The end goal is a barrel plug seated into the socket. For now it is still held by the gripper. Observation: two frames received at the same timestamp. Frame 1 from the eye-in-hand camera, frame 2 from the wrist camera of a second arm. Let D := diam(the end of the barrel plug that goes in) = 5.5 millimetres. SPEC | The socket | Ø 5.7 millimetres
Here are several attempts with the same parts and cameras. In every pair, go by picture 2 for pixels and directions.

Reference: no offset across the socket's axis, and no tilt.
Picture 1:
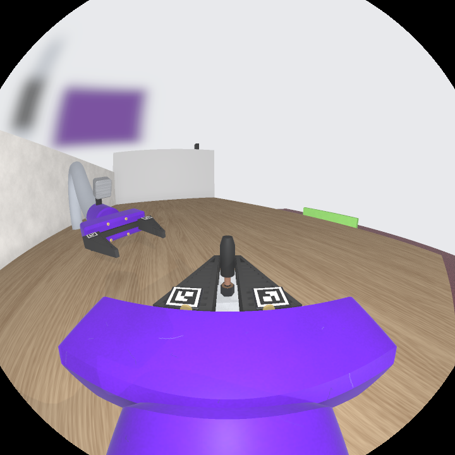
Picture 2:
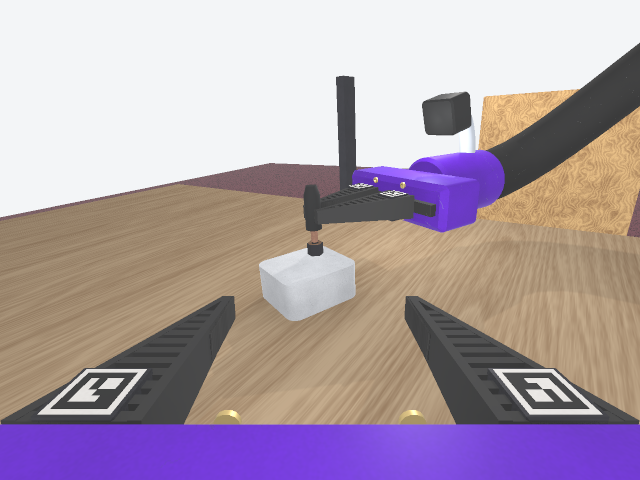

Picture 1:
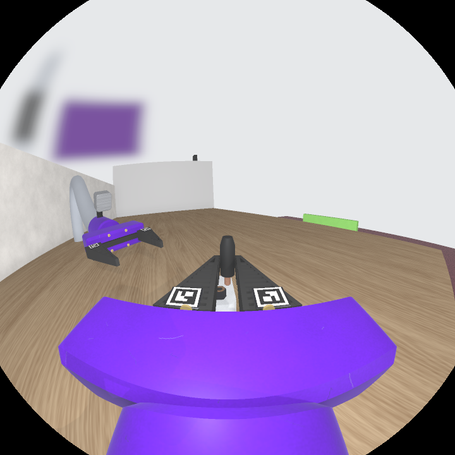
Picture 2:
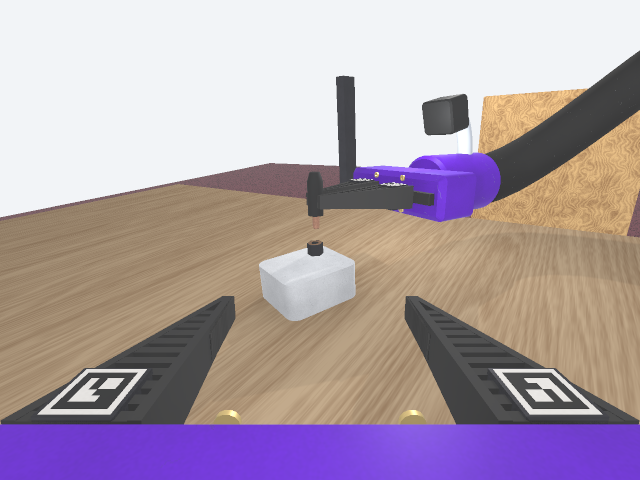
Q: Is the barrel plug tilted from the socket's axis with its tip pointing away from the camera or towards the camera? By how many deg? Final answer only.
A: towards, 4 degrees
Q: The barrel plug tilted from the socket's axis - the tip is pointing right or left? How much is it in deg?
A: left, 2 degrees
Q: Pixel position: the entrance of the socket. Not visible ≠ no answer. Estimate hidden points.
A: (314, 242)

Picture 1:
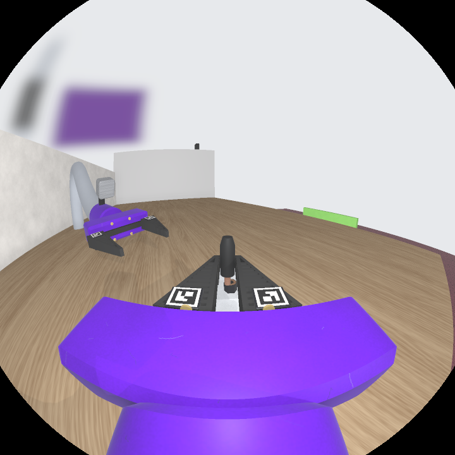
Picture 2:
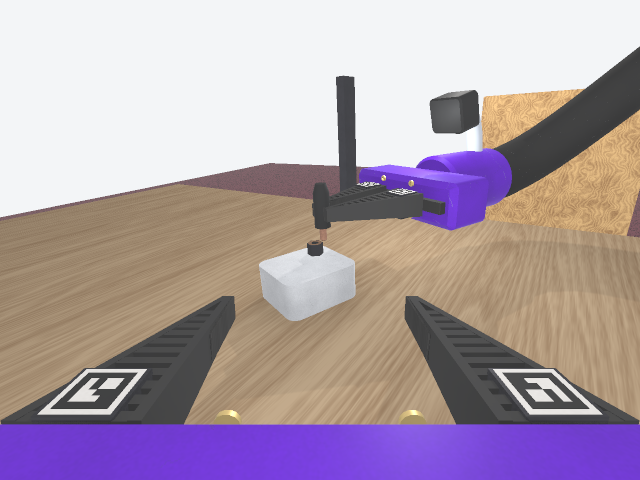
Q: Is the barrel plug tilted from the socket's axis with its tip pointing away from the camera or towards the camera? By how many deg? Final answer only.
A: 0 degrees
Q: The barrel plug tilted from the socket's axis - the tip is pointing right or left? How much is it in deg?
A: 0 degrees
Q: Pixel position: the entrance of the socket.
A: (314, 242)
